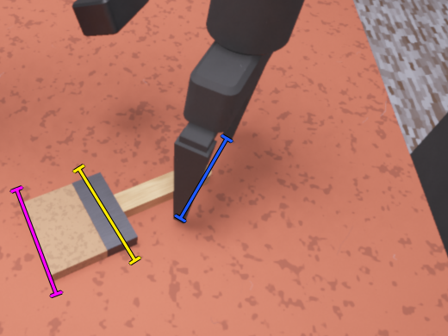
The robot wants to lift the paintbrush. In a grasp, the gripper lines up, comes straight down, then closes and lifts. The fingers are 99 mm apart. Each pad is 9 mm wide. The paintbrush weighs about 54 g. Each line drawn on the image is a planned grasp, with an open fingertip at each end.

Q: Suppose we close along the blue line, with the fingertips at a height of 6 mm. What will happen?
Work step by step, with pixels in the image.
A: Open fingertips: [180, 218] and [226, 138]
Way in: clear.
The fingers overlap it by 6 mm from their tips.
They only catch its edge, so the first finger pushes it aside.
Answer: A finger catches its edge, and pushes it aside.
